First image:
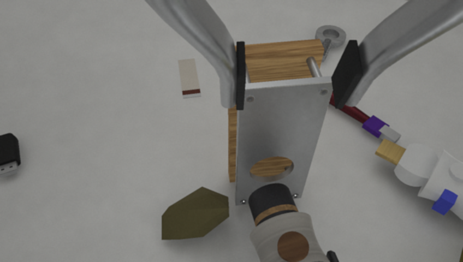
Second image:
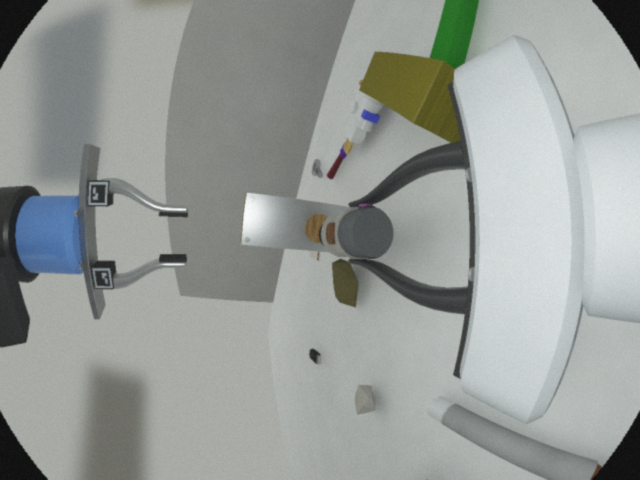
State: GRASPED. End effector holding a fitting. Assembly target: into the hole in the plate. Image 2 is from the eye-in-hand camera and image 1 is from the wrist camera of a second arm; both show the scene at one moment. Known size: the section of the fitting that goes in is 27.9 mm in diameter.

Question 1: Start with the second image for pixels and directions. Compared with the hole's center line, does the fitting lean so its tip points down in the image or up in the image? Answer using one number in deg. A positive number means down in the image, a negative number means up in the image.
7
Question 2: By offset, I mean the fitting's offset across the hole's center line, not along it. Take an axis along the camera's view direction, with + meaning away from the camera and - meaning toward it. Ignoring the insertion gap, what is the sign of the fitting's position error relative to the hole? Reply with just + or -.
+
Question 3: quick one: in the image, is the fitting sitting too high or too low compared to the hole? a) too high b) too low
b
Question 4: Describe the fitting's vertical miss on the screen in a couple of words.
Too far down
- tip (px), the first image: (268, 194)
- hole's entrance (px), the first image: (271, 169)
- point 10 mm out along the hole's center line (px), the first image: (274, 183)
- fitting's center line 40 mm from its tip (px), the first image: (289, 253)
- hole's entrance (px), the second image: (319, 228)
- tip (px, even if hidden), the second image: (331, 234)
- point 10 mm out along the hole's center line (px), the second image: (322, 229)
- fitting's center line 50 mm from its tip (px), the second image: (357, 233)
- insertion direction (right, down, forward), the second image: [-0.32, -0.12, 0.94]
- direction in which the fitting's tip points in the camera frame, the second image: [-0.34, 0.00, 0.94]
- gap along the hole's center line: 13 mm
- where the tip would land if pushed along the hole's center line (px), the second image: (327, 233)
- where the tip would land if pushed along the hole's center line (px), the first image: (264, 178)
